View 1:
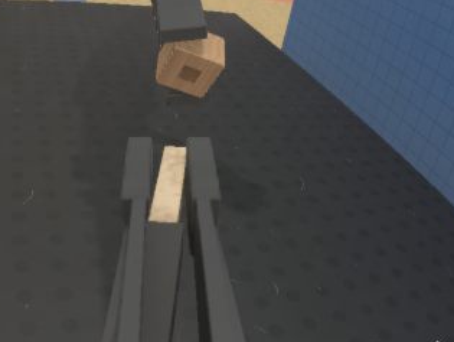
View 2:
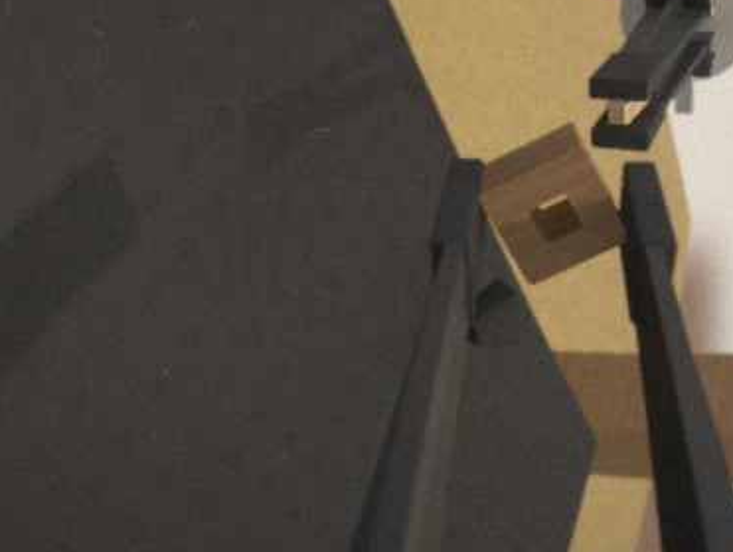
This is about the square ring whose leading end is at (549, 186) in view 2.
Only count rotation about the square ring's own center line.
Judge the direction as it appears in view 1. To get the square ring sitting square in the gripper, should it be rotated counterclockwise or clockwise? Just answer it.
counterclockwise
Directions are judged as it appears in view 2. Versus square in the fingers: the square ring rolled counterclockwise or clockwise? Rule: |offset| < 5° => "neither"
counterclockwise
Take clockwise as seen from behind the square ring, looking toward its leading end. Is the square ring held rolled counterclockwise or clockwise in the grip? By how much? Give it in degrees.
counterclockwise, 27°
